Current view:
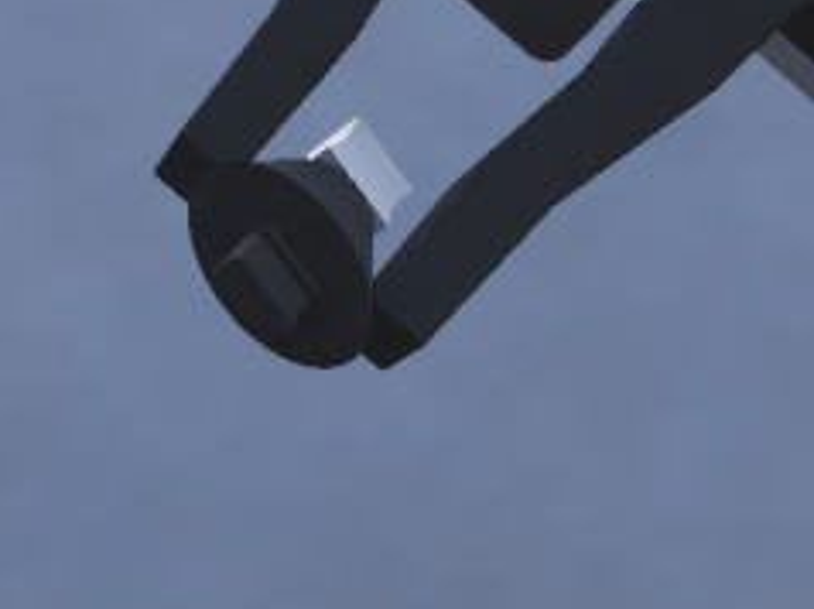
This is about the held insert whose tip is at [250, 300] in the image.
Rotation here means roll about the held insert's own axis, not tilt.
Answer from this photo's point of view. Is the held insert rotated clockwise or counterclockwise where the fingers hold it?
clockwise
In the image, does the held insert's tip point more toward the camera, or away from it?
toward
